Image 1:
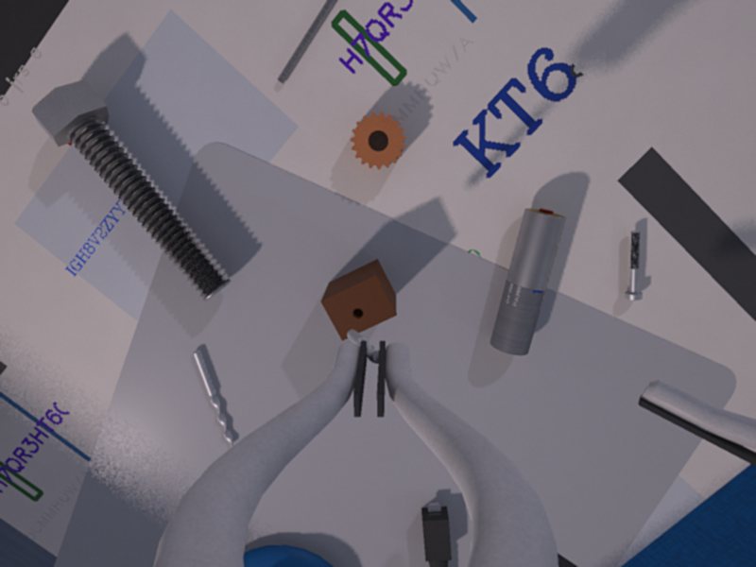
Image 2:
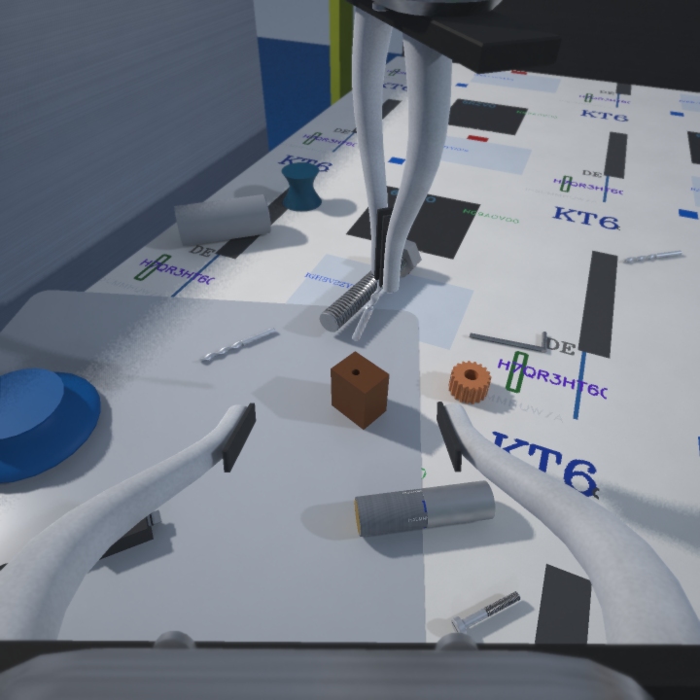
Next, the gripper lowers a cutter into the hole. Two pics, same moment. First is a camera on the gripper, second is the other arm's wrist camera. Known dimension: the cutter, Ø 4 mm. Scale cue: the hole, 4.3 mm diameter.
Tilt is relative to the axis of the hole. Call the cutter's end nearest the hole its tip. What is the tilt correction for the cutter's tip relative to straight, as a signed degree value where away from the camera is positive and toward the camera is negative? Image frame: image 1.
-15°
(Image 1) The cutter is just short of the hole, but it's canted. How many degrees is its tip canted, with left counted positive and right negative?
+9°
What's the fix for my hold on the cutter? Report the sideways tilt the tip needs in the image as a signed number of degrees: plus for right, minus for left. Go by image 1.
9°
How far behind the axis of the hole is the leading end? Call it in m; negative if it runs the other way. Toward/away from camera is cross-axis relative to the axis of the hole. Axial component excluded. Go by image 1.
+0.0006
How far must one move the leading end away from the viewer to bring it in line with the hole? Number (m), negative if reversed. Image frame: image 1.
-0.0006
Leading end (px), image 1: (352, 334)
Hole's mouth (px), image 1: (358, 313)
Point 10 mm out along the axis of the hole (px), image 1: (356, 321)
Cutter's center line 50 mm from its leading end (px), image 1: (374, 355)
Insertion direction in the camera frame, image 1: [0.02, -0.26, 0.97]
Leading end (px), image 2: (355, 338)
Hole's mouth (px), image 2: (356, 372)
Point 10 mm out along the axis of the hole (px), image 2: (356, 359)
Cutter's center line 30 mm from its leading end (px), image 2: (373, 299)
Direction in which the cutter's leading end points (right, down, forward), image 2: [-0.29, 0.61, 0.74]
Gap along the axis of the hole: 0.0242 m
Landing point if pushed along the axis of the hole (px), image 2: (354, 371)
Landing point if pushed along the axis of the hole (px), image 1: (356, 314)
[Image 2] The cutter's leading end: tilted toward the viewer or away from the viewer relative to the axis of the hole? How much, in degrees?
Away, 6°
